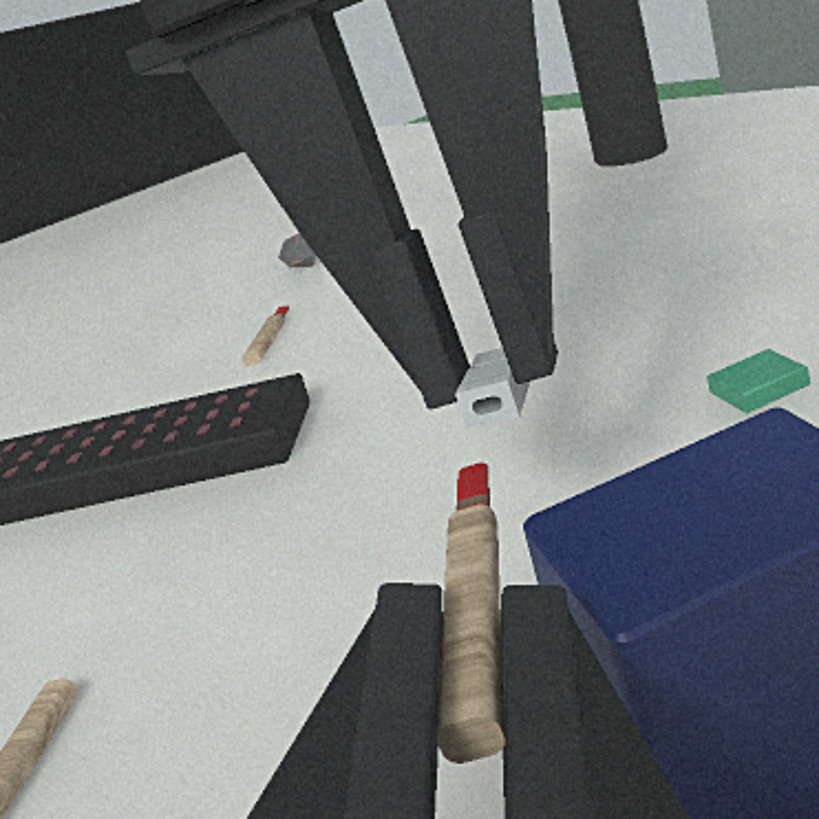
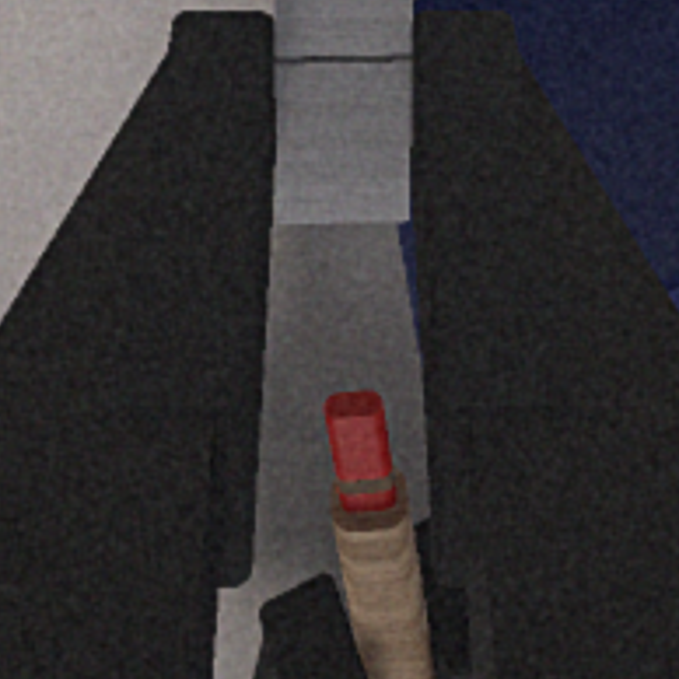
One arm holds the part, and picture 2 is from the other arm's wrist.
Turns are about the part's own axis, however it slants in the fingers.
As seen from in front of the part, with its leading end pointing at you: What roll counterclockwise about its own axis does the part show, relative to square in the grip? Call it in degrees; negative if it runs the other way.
-20

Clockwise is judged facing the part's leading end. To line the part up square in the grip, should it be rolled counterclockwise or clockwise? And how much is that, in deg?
Counterclockwise, 20°

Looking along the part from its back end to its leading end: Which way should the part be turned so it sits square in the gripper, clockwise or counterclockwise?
Clockwise

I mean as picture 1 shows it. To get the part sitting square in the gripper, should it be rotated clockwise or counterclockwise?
Clockwise
